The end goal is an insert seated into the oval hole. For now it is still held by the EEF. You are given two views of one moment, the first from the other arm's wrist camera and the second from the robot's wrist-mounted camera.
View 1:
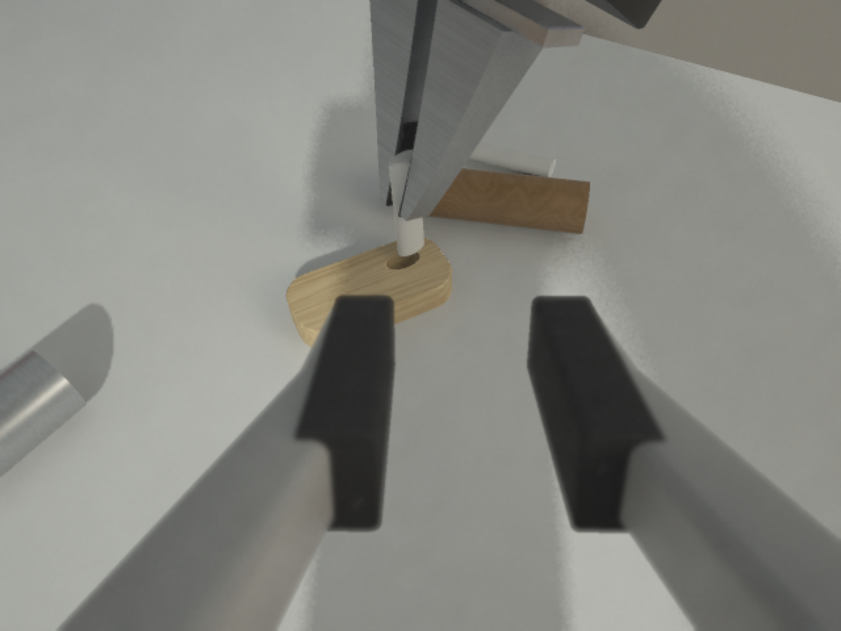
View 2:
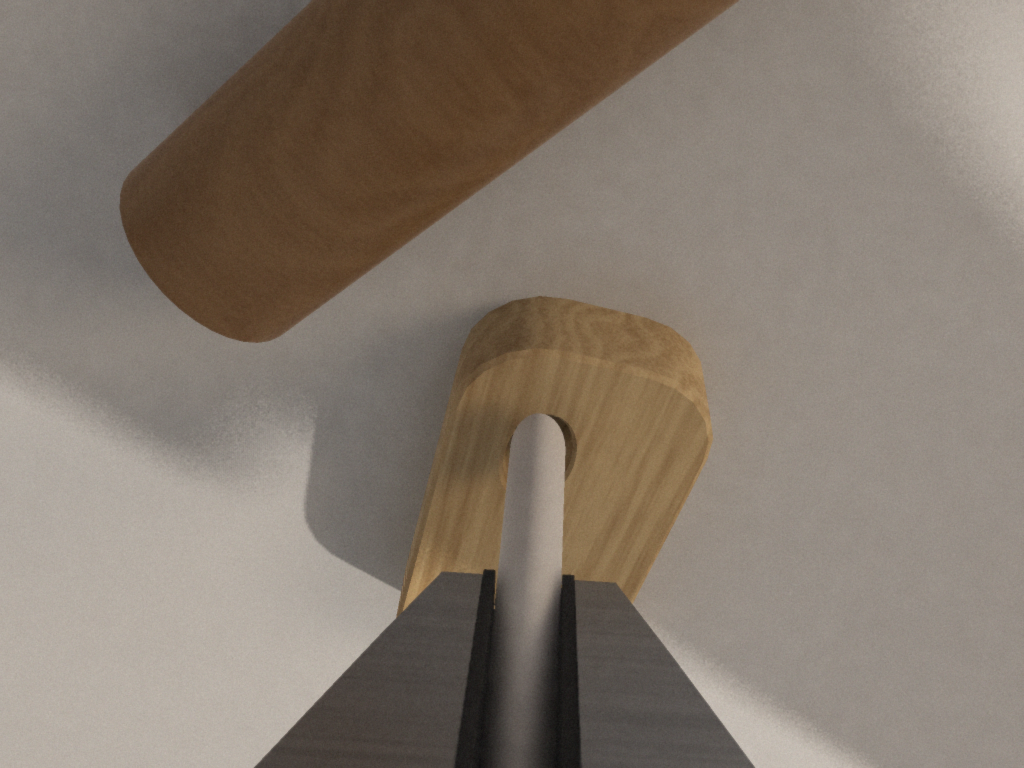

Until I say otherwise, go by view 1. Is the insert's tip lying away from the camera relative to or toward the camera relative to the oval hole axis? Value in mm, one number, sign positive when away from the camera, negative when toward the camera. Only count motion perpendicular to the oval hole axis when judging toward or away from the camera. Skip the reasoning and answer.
3.0
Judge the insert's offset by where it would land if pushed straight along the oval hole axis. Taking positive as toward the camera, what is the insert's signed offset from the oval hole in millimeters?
-3.0 mm
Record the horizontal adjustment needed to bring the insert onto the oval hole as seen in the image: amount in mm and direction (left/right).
4.3 mm left
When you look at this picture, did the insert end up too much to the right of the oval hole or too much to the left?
right
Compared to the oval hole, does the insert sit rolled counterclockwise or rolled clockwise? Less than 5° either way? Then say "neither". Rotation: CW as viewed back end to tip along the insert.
counterclockwise
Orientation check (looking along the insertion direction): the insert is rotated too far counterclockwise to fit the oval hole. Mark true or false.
True
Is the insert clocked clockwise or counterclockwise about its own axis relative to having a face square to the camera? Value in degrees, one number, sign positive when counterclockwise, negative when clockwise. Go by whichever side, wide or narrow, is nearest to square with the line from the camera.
34
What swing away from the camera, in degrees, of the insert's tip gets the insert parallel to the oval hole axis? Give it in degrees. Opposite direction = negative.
0
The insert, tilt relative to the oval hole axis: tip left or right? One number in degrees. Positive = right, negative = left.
1
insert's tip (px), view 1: (411, 249)
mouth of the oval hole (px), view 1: (402, 260)
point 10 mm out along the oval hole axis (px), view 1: (401, 244)
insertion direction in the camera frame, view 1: [0.03, 0.63, 0.78]
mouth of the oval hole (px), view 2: (537, 459)
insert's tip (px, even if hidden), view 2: (537, 447)
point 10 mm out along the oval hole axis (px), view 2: (534, 511)
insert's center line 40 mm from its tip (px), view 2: (519, 727)
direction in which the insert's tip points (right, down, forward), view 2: [0.07, -0.63, 0.77]
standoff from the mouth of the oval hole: 3.4 mm
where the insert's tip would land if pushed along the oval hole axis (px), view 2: (538, 430)
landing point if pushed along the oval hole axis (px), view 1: (411, 254)
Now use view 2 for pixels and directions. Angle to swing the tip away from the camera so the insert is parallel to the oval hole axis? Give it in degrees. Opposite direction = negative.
1
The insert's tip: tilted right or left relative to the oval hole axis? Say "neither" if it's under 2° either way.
neither
